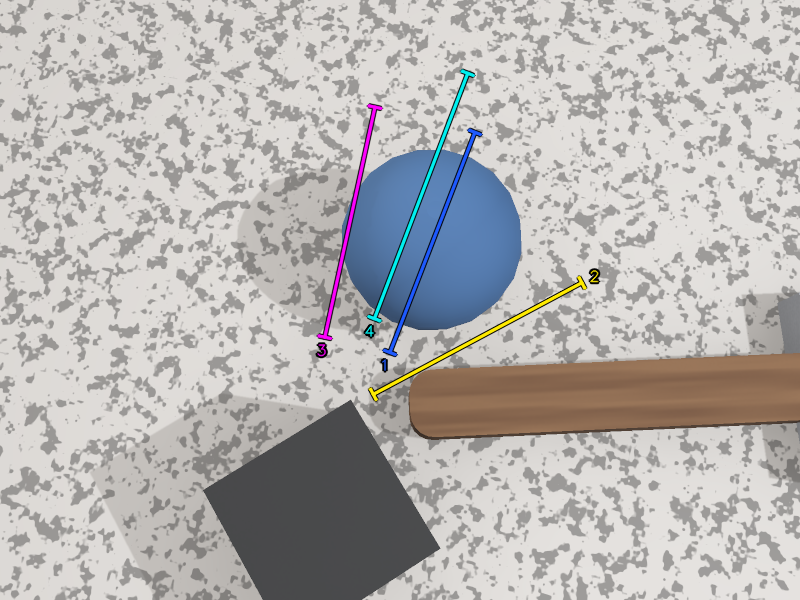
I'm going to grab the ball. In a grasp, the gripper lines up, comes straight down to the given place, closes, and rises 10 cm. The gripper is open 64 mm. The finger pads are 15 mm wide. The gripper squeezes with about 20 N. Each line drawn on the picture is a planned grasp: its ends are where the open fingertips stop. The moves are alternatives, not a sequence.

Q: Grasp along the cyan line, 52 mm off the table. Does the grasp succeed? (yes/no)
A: no

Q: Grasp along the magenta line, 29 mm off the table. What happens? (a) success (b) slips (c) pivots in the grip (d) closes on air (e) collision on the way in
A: b

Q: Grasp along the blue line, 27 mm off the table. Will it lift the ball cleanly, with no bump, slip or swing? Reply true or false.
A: true
